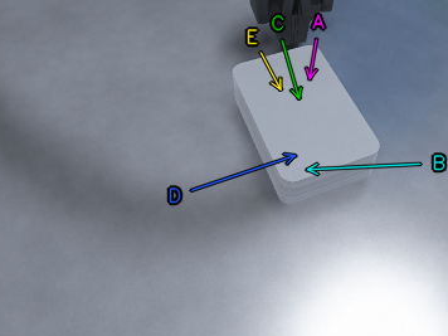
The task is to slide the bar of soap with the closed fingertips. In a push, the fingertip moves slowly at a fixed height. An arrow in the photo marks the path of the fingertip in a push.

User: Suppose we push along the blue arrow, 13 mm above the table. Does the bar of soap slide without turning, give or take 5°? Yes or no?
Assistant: No
